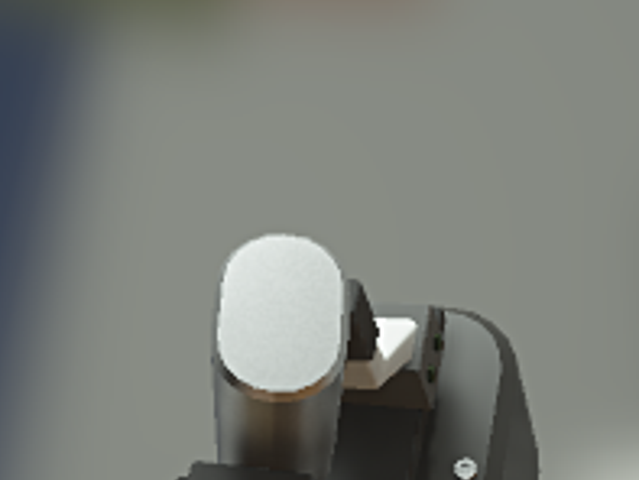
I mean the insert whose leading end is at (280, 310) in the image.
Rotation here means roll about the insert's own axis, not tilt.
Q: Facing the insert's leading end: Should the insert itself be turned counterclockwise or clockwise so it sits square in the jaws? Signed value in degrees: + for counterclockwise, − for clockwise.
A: -10.0
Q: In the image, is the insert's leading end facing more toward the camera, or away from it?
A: toward
